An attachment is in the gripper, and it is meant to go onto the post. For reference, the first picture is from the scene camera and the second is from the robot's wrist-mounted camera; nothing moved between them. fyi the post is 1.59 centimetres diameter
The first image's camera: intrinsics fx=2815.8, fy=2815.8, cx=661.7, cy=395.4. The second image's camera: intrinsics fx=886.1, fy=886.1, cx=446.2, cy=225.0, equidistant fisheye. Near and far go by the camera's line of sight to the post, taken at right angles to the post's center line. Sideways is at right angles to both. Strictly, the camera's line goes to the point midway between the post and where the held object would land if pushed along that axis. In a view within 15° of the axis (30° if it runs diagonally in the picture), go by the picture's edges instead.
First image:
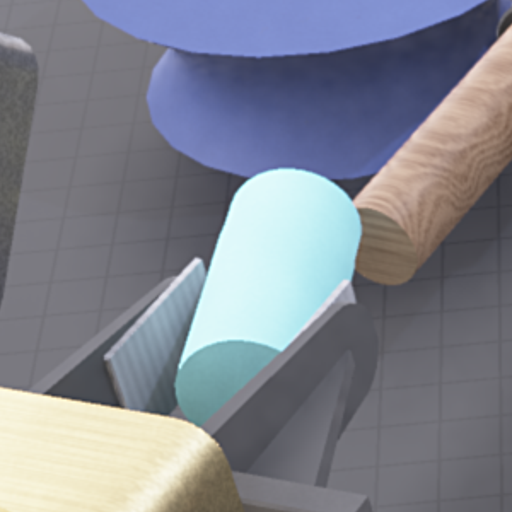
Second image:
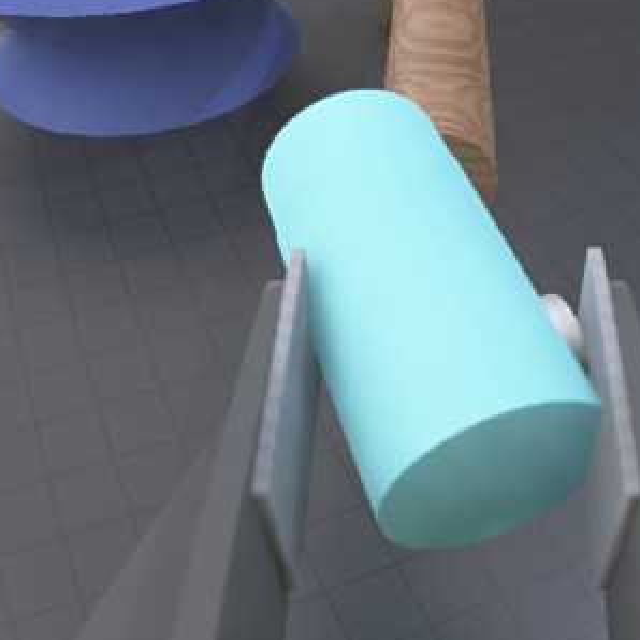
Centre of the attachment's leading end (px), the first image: [296, 222]
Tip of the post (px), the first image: [375, 246]
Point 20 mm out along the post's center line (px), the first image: [316, 314]
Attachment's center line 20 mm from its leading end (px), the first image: [275, 295]
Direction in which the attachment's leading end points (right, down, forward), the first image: [0.07, -0.64, 0.77]
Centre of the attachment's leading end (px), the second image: [350, 165]
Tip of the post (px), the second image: [436, 182]
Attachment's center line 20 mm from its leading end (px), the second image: [404, 281]
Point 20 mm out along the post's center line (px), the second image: [434, 292]
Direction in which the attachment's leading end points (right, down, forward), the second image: [-0.35, -0.65, 0.67]
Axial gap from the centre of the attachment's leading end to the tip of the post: 6 mm
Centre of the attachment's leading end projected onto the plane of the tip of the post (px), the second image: [355, 135]
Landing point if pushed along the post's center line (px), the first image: [314, 201]
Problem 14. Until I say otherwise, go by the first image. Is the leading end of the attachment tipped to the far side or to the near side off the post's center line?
Far side
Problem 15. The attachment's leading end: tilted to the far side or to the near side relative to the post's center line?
Far side
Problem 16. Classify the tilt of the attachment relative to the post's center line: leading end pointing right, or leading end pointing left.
Left
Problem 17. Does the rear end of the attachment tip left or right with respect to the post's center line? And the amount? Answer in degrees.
Right, 16°
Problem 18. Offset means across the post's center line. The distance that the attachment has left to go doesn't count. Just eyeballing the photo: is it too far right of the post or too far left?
It's too far left.
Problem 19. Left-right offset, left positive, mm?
13 mm
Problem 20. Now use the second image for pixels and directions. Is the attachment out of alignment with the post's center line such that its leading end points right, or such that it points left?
Left
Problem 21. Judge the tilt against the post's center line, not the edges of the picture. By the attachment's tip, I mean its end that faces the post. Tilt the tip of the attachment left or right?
Right
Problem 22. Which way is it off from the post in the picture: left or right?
Left
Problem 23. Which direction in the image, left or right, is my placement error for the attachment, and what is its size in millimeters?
Left, 11 mm
